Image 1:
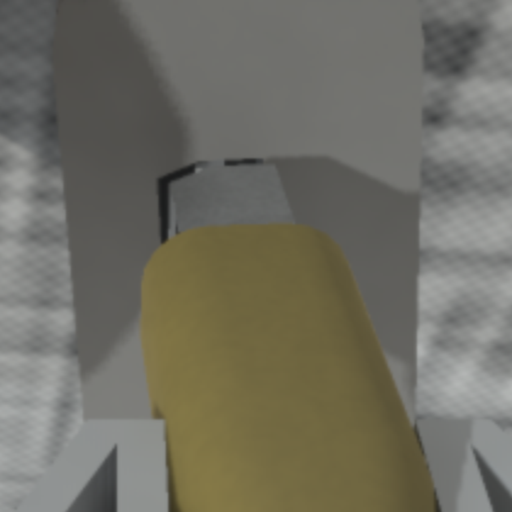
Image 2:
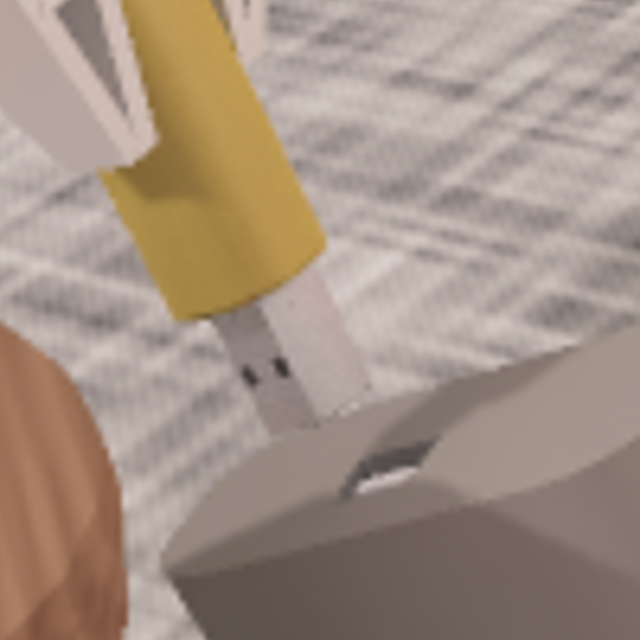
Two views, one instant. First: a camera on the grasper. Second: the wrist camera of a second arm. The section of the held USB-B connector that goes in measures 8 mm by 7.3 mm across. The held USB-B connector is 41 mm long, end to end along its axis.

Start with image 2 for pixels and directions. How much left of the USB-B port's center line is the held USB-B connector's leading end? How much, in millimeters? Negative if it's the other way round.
2

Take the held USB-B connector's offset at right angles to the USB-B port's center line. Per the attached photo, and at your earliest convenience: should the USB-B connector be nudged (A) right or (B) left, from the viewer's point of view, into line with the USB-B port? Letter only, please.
A

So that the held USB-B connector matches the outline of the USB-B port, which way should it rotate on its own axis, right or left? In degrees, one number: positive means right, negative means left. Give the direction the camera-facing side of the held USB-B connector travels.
3.6

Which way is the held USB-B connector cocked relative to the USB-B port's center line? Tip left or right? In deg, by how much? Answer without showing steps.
2.8° left

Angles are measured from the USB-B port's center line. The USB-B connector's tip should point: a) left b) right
b

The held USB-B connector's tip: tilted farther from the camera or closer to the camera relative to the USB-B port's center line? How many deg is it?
4.1° closer

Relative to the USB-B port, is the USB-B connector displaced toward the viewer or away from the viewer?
Away from the viewer

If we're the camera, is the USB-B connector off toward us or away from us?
away from us
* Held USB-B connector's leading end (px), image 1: (220, 214)
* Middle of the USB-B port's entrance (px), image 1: (211, 211)
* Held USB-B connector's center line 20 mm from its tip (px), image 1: (262, 375)
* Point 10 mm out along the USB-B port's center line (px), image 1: (216, 281)
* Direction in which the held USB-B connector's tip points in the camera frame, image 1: [-0.07, -0.43, 0.90]
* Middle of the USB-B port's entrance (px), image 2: (383, 471)
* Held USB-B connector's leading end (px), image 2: (317, 412)
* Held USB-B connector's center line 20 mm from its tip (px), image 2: (209, 198)
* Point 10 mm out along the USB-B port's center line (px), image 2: (327, 372)
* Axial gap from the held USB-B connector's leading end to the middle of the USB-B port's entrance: 7 mm
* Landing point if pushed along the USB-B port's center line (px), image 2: (354, 477)
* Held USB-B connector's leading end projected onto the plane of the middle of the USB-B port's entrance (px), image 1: (217, 171)
